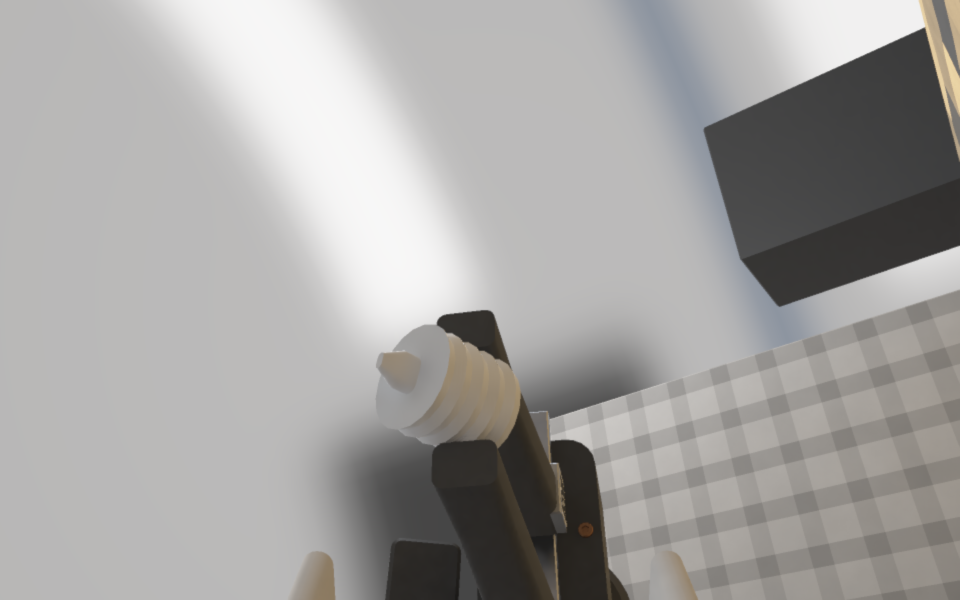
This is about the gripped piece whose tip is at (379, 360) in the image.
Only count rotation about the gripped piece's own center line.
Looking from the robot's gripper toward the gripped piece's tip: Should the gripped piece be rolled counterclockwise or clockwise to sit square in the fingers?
clockwise
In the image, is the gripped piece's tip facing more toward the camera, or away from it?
toward
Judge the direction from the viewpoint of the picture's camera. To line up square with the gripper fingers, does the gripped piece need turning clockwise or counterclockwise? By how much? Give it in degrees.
17° counterclockwise
